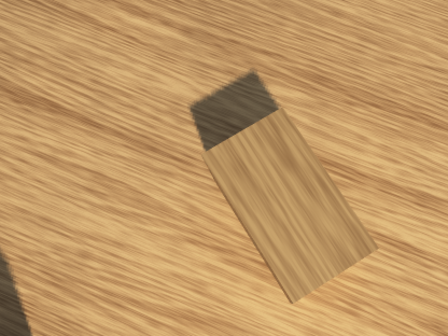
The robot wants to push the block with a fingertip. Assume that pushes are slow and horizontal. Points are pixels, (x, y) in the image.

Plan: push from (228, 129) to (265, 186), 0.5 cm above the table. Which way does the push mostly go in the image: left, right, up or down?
down

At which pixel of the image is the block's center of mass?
(286, 212)

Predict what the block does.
It slides along with almost no turn.
